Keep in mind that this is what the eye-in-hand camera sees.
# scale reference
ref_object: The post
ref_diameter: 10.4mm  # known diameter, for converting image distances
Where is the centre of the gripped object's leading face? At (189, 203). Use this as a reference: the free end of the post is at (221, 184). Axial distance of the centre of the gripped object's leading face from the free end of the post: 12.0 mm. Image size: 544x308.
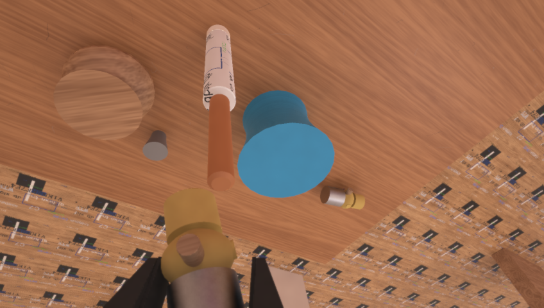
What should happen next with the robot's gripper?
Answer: Tilt the gripped object's back end 10° left and 8° toward the camera, pivoting on its leading end. Shift the gripped object 0.0107 m right and 0.0027 m away from the camera. Then guide it straight on.
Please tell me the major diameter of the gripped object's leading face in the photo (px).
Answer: 52 px
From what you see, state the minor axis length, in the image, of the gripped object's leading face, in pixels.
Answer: 29 px
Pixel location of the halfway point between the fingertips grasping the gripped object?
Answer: (209, 270)
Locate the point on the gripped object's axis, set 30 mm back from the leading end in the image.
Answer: (203, 291)
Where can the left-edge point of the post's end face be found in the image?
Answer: (211, 184)
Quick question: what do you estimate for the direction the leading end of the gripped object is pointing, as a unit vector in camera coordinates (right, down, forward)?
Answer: [-0.29, -0.73, 0.62]
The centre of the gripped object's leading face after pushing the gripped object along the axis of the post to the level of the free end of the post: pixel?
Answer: (191, 178)
